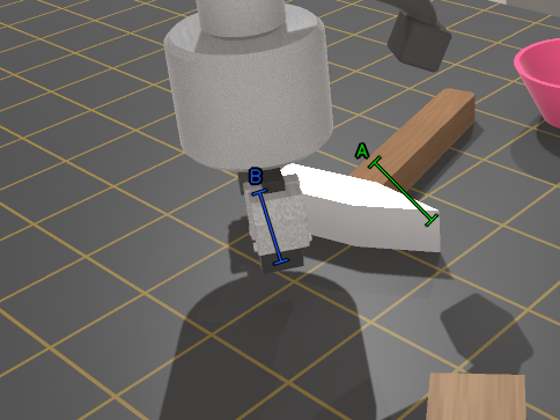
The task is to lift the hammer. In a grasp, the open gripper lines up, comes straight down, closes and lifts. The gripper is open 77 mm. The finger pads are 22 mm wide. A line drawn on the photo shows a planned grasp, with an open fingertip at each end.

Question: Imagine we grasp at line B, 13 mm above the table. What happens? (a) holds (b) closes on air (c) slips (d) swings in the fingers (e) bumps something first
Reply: c
